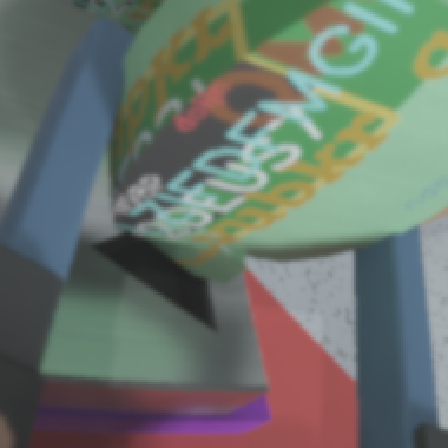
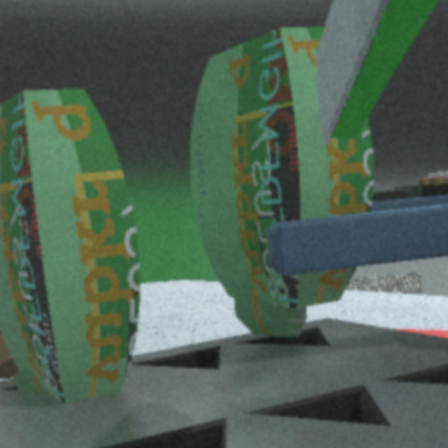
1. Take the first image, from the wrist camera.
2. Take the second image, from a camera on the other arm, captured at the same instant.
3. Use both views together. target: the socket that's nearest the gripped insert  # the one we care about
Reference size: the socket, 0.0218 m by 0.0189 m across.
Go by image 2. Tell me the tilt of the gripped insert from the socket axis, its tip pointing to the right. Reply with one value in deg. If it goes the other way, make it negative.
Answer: 0

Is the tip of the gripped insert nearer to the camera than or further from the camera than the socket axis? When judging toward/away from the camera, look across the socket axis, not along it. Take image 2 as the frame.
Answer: Nearer

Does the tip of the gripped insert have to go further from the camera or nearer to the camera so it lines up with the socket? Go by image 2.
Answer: Further
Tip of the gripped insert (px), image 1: [172, 240]
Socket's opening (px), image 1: [168, 259]
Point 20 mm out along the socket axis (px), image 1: [242, 200]
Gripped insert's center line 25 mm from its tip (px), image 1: [267, 159]
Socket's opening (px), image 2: [293, 338]
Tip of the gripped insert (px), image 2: [282, 333]
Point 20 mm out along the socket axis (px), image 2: [288, 250]
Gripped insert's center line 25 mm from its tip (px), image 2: [275, 222]
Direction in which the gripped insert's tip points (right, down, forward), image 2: [0.10, 0.97, 0.24]
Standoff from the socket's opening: 2 mm
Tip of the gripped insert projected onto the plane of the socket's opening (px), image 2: [283, 340]
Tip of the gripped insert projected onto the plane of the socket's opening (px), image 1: [167, 244]

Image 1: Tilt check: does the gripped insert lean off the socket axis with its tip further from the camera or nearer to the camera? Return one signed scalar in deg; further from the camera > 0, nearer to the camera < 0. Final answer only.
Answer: 0
